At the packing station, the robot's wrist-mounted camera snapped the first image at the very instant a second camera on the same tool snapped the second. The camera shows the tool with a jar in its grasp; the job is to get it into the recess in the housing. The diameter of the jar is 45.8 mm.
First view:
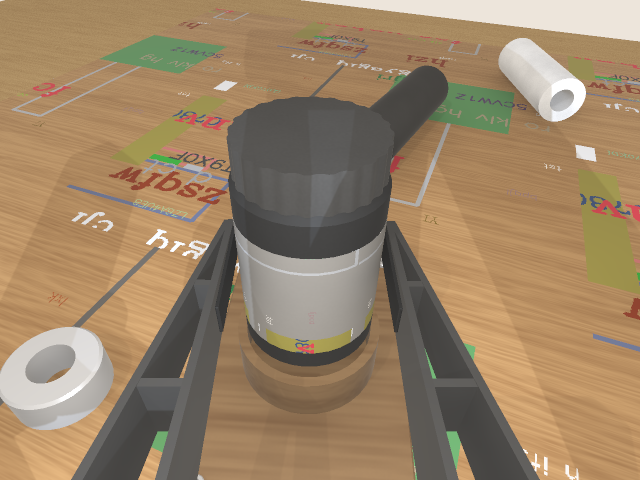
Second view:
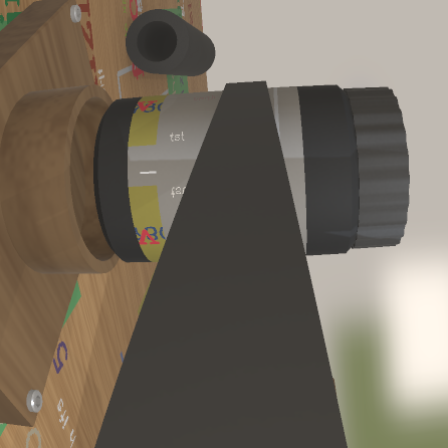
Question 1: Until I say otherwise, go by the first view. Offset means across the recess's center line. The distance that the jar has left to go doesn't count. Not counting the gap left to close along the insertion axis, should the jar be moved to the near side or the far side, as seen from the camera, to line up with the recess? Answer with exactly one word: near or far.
far
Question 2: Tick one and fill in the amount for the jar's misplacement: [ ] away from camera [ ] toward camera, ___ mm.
Toward camera, 1 mm
